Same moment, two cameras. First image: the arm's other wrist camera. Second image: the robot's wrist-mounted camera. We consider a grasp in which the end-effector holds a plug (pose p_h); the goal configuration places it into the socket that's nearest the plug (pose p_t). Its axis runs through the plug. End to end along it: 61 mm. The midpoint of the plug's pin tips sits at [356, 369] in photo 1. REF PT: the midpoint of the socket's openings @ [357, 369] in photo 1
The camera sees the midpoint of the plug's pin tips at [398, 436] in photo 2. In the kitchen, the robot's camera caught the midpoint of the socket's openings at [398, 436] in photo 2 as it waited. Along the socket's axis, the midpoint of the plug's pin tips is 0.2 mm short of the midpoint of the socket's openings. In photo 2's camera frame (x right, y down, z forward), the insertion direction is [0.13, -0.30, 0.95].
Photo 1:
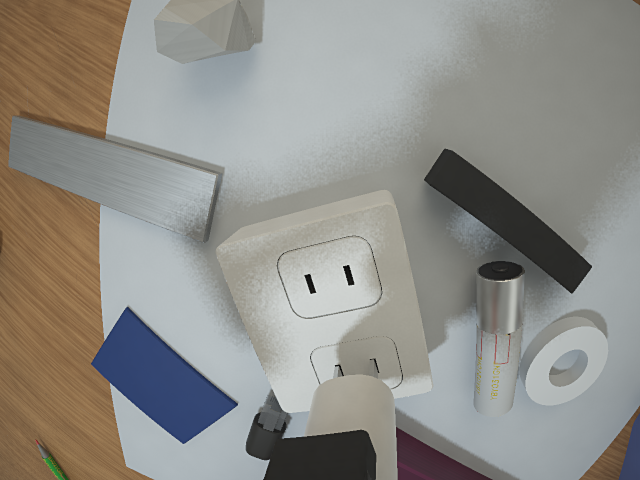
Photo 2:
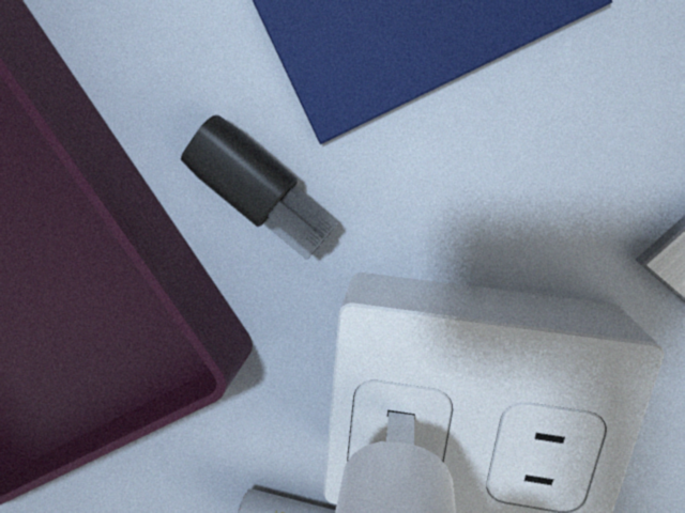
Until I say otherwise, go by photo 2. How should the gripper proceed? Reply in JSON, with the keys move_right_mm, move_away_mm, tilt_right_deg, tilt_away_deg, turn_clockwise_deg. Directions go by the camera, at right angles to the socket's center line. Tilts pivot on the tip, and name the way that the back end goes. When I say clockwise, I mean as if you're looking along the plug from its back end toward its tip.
{"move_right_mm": -0.2, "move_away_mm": 0.2, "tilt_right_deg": 0, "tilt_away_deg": 0, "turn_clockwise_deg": 1}
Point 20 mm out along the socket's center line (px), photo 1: [354, 407]
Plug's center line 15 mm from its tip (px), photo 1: [354, 397]
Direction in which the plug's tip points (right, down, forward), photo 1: [0.13, -0.30, 0.95]
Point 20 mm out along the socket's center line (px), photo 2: [395, 497]
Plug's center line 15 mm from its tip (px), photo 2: [396, 479]
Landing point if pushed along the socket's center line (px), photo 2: [398, 435]
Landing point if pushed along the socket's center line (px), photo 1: [356, 369]
